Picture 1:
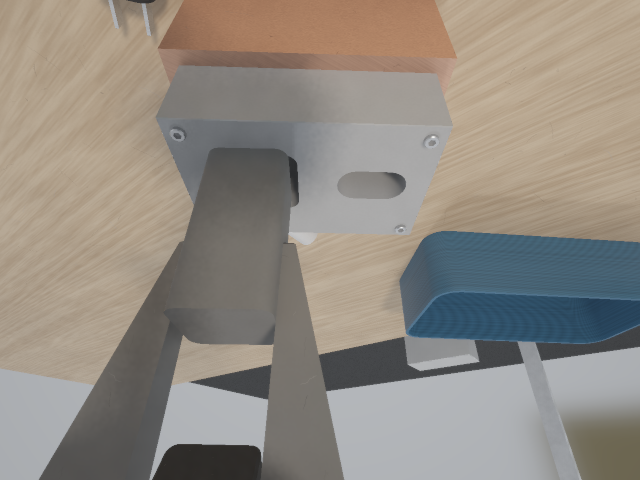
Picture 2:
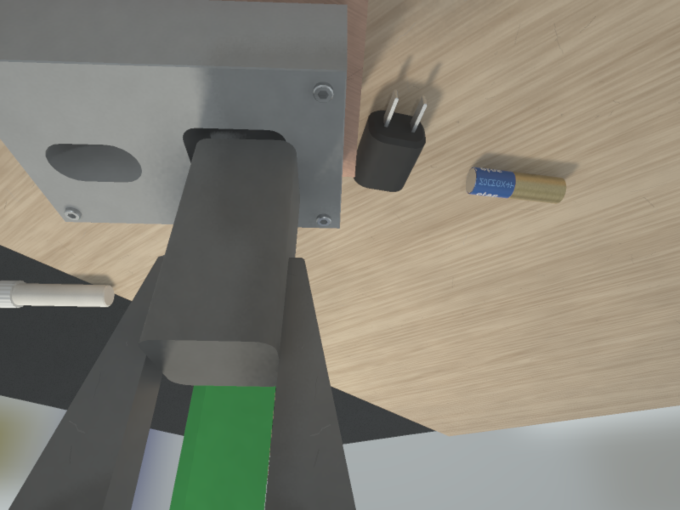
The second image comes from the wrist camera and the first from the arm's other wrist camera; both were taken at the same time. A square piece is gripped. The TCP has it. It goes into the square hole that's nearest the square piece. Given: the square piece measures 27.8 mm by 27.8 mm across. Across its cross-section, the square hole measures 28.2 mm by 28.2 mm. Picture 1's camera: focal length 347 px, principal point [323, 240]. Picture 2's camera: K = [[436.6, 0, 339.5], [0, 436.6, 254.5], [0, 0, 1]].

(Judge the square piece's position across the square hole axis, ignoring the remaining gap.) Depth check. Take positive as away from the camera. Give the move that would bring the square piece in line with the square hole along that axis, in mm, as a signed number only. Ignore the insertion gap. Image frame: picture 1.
+2.3
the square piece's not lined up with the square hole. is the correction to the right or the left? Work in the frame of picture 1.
to the right
